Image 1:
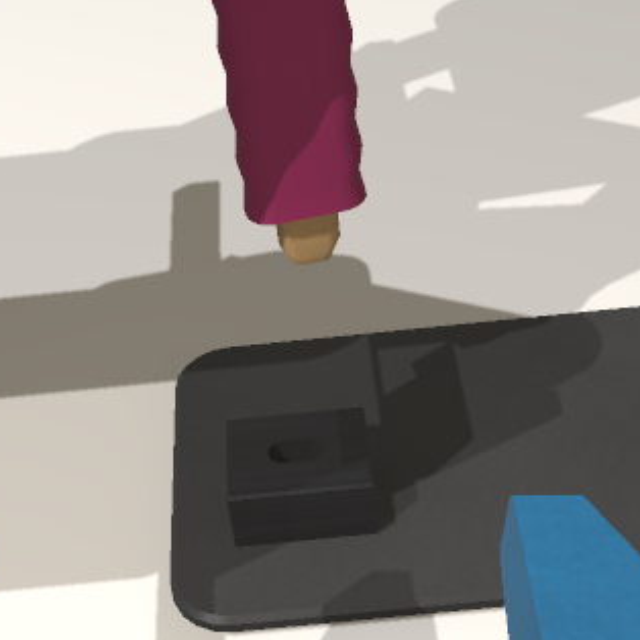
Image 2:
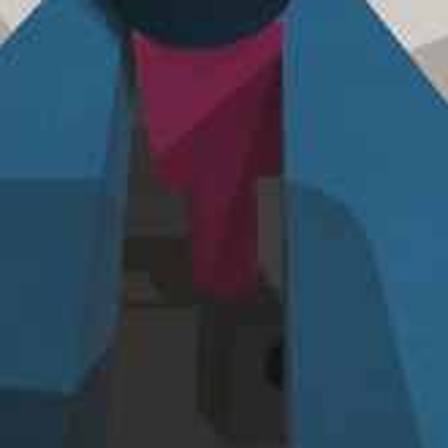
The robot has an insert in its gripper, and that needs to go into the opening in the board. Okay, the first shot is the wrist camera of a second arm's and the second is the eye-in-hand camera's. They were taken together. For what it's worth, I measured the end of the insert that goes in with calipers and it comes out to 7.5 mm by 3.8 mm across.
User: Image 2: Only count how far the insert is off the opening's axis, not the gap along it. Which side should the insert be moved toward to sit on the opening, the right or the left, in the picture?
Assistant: right
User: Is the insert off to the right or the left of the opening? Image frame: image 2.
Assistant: It's off to the left.
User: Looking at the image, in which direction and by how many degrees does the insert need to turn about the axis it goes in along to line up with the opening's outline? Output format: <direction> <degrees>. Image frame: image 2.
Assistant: clockwise 8
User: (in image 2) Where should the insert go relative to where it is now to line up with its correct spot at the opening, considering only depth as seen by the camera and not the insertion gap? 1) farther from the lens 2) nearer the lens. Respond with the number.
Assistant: 2
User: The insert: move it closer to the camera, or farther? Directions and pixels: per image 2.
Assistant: Closer
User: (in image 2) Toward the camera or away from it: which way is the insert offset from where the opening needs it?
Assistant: Away
